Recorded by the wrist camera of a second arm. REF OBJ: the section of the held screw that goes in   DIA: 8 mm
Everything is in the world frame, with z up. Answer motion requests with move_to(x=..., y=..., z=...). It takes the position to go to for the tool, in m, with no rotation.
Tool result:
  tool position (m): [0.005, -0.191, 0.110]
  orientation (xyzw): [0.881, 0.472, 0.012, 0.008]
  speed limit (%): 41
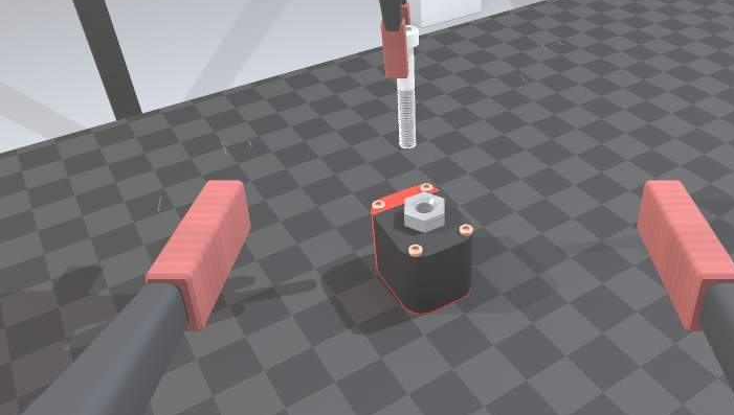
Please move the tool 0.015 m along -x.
move_to(x=-0.010, y=-0.191, z=0.110)
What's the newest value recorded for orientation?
[0.881, 0.472, 0.012, 0.008]
